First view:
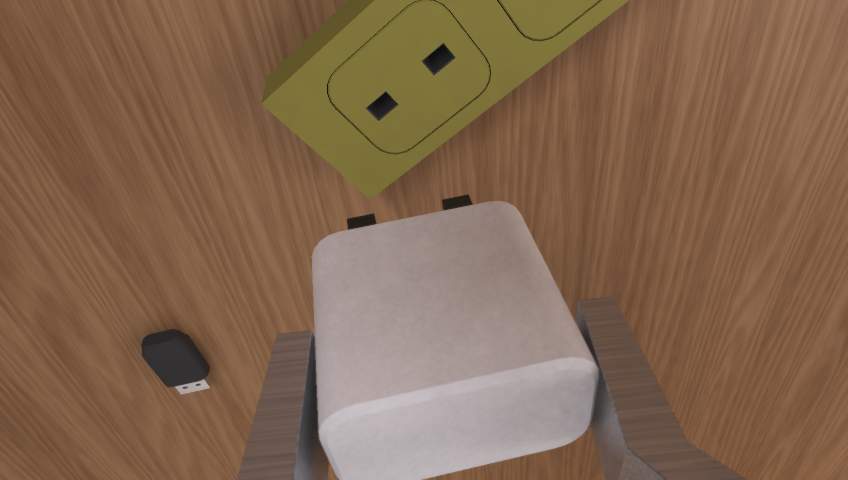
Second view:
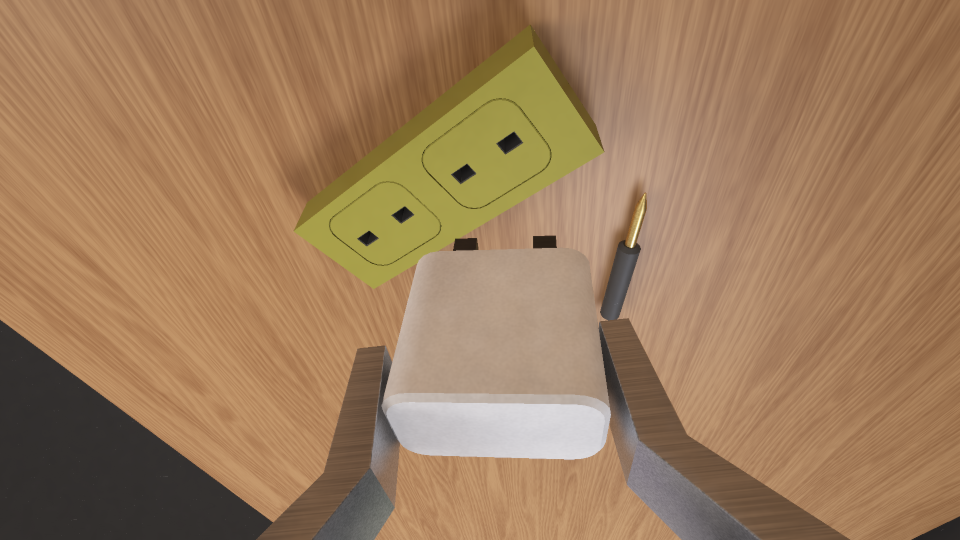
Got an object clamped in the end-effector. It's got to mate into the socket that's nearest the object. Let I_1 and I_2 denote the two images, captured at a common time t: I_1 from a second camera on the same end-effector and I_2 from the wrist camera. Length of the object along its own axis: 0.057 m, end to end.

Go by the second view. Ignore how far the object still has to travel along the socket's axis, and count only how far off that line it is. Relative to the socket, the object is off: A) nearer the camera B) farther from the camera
A
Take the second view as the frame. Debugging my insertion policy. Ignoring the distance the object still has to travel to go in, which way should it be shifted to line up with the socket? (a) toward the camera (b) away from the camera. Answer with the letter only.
b
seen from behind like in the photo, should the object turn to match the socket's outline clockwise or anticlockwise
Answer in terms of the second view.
anticlockwise
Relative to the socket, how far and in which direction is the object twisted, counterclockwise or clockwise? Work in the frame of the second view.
It's twisted 32° clockwise.
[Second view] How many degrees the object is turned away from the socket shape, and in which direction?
32° clockwise
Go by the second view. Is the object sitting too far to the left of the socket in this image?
No
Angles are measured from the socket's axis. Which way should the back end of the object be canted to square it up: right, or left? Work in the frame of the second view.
It should be canted right.
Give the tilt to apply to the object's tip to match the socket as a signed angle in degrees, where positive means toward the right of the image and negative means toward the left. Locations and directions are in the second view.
-3°
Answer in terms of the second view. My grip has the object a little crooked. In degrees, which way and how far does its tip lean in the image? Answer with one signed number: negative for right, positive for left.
-3°
